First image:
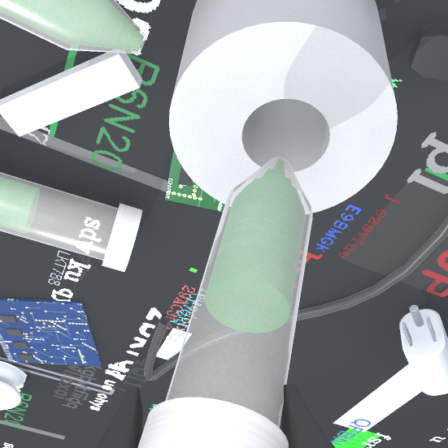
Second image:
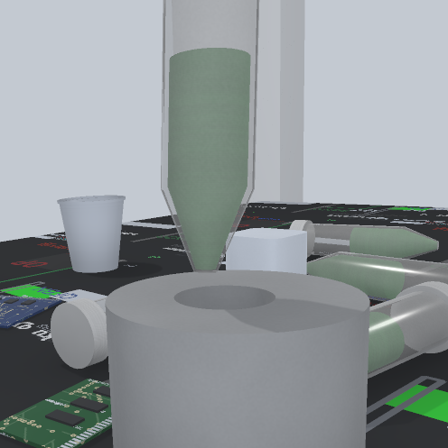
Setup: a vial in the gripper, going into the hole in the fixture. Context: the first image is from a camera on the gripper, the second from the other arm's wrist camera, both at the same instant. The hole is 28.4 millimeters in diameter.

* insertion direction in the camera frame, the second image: [0.06, 0.98, 0.20]

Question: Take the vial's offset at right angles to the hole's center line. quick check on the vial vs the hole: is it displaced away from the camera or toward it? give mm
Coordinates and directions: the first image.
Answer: away from the camera, 5.7 mm

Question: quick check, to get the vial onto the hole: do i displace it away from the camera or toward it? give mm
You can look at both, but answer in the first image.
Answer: toward the camera, 5.7 mm

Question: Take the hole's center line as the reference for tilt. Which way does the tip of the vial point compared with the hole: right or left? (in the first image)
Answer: Right
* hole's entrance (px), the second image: x=223, y=296
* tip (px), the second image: x=205, y=271
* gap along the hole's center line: 6.7 mm
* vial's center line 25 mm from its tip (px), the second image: x=207, y=185
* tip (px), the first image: x=279, y=164
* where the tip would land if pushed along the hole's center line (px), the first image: x=279, y=152
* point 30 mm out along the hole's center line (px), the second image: x=222, y=191
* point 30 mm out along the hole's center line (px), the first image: x=284, y=198
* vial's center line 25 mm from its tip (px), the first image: x=267, y=216
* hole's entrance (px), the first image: x=285, y=137
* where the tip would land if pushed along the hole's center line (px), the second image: x=206, y=294

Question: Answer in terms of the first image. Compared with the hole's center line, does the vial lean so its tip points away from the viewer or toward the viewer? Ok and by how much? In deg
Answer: 0°

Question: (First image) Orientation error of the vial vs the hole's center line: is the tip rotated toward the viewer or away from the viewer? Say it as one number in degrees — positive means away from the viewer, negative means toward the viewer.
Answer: 0
